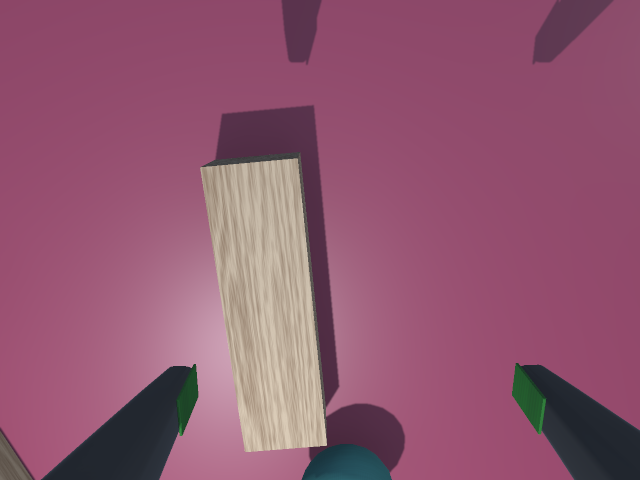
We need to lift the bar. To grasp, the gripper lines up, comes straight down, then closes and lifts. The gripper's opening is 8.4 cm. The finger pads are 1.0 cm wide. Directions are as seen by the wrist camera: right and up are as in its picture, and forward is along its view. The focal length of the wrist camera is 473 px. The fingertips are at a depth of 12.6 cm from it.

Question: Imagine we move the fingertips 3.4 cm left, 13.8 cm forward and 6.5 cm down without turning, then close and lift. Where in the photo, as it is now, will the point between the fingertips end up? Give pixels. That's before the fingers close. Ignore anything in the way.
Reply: [275, 422]

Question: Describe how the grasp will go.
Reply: It's held firmly, and lifts cleanly.

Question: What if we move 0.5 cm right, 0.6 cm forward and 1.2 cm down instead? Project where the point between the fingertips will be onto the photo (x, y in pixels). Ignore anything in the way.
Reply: [370, 417]

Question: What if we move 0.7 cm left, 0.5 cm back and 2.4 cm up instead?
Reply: [328, 290]

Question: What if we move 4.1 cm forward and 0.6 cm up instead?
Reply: [346, 329]

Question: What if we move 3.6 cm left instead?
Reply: [221, 379]

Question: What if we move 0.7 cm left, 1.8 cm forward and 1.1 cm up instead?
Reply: [327, 325]

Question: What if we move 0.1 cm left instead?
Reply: [353, 379]
